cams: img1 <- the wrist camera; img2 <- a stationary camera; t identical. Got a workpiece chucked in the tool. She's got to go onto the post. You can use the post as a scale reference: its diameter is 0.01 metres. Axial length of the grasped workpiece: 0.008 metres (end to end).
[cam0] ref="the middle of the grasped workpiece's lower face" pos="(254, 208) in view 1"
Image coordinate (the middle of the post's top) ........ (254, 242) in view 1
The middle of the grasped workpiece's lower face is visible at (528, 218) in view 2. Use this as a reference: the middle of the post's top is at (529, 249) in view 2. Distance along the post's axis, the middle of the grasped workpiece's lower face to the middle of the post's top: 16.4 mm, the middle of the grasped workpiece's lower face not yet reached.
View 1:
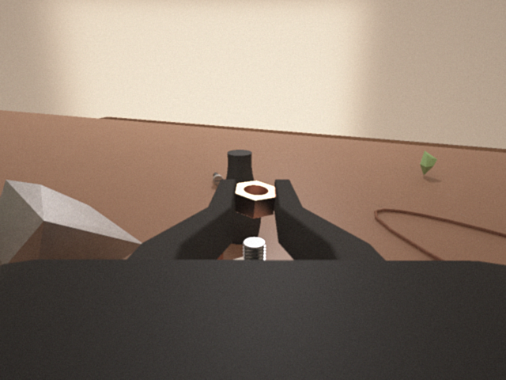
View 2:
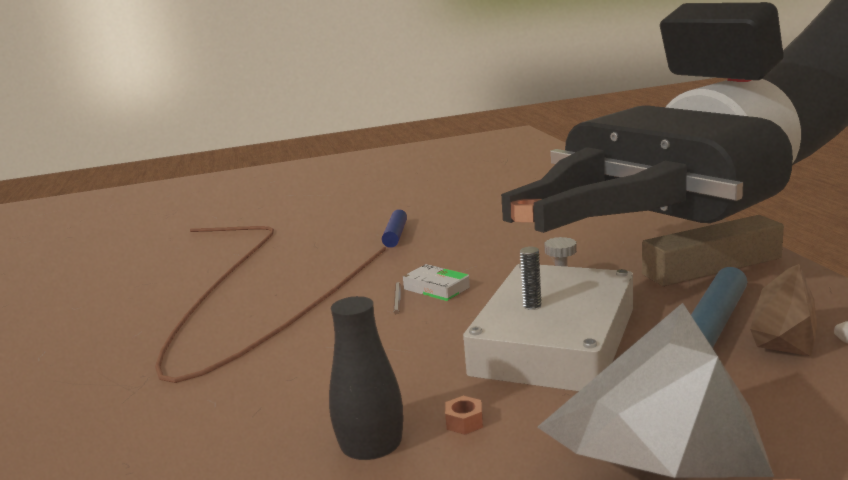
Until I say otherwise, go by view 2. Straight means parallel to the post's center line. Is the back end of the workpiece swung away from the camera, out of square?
Yes

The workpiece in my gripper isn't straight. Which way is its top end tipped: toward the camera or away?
Away from the camera.
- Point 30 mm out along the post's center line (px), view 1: (254, 176)
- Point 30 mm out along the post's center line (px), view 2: (526, 193)
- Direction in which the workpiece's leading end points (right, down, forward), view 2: [0.07, 0.97, 0.23]
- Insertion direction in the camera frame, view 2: [0.09, 0.93, 0.34]
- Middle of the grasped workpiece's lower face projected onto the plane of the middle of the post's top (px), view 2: (530, 249)
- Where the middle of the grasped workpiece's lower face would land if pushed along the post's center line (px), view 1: (254, 242)

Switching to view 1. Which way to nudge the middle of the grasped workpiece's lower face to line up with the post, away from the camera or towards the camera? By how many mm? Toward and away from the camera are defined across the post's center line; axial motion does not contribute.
0.7 mm away
